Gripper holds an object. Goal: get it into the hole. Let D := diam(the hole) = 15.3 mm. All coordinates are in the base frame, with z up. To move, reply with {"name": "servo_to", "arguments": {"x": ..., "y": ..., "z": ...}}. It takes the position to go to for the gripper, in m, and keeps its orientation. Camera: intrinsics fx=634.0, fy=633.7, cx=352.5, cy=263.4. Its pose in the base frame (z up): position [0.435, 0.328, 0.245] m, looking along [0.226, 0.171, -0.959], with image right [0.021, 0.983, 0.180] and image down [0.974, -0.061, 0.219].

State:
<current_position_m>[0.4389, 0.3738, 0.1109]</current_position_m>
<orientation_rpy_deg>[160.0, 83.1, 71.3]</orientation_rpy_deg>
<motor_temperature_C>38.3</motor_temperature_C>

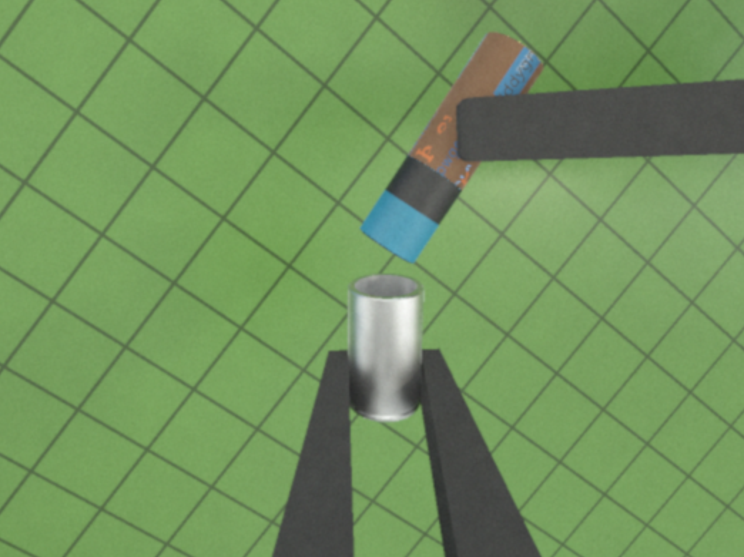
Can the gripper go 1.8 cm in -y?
{"name": "servo_to", "arguments": {"x": 0.4389, "y": 0.3558, "z": 0.1109}}

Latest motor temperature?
38.3 C

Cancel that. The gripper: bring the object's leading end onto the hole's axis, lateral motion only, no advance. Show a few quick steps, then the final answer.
Now at [0.4389, 0.3738, 0.1109]
Move by [-0.0011, 0.0028, -0.0111]
x: 0.4389 - 0.0011 = 0.4378
y: 0.3738 + 0.0028 = 0.3766
z: 0.1109 - 0.0111 = 0.0998
Answer: {"name": "servo_to", "arguments": {"x": 0.4378, "y": 0.3766, "z": 0.0998}}
